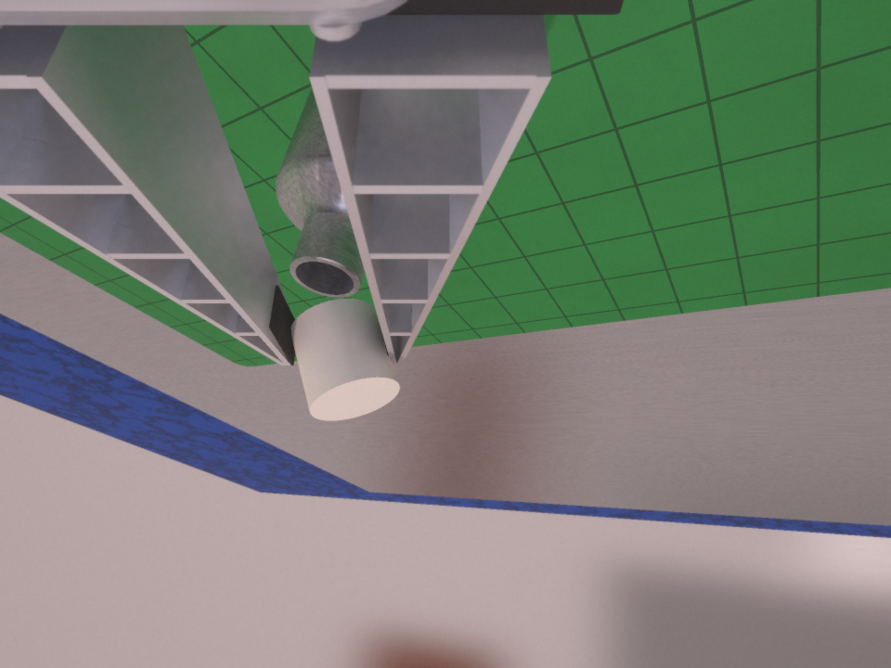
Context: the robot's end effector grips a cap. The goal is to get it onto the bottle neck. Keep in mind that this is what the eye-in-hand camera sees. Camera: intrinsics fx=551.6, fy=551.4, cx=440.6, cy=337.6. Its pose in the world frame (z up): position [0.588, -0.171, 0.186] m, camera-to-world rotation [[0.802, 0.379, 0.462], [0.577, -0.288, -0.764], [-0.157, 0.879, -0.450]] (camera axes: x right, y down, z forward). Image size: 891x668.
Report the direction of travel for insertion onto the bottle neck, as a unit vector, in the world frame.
[0.00, 0.00, -1.00]
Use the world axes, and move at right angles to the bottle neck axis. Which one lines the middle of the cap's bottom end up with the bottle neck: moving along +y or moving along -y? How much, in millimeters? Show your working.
Move right ≈ -5.7 mm, along [0.95, 0.30, 0.00]
Move to the far side ≈ -1.5 mm, along [0.30, -0.95, 0.00]
y: -5.7 × 0.3 + -1.5 × -0.95 = -0.3 mm
So: -y, 0.3 mm
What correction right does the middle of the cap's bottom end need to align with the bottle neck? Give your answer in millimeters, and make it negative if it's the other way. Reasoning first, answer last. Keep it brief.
Leading end at (333, 323), bottle neck at (324, 278)
Gap along the axis ≈ 11.8 mm
Pushed straight on, it lands at (343, 287)
Its miss has a component of 20.5 px right
Scale that way ≈ 3.6 px/mm
Offset = 20.5 / 3.6 = 5.7 mm
So: -5.7
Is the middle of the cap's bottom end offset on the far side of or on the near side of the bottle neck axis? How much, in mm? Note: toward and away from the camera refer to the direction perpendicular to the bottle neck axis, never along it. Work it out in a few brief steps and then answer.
Leading end at (333, 323), bottle neck at (324, 278)
Gap along the axis ≈ 11.8 mm
Pushed straight on, it lands at (343, 287)
Its miss has a component of 2.7 px to the far side
Scale that way ≈ 1.75 px/mm
Offset = 2.7 / 1.75 = 1.5 mm
So: far side, 1.5 mm
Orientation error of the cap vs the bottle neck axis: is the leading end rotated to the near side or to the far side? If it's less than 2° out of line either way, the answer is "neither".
far side
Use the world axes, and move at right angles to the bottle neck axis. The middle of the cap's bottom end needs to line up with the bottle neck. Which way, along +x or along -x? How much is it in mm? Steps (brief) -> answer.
Move right ≈ -5.7 mm, along [0.95, 0.30, 0.00]
Move to the far side ≈ -1.5 mm, along [0.30, -0.95, 0.00]
x: -5.7 × 0.95 + -1.5 × 0.3 = -5.9 mm
So: -x, 5.9 mm
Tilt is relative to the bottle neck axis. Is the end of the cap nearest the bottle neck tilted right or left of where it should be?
left
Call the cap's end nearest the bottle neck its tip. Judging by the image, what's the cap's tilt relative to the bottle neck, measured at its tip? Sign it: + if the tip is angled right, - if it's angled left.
-26°
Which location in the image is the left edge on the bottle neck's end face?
(290, 268)
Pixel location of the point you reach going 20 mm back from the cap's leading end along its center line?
(351, 386)
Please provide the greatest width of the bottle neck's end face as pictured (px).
71 px
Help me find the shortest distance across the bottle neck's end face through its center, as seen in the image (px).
34 px
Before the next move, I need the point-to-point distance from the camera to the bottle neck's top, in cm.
16.0 cm
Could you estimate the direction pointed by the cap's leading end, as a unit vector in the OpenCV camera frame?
[-0.32, -0.84, 0.44]
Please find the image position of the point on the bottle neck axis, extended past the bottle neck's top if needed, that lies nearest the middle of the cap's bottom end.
(313, 314)
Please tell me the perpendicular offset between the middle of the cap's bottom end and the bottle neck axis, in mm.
5.9 mm
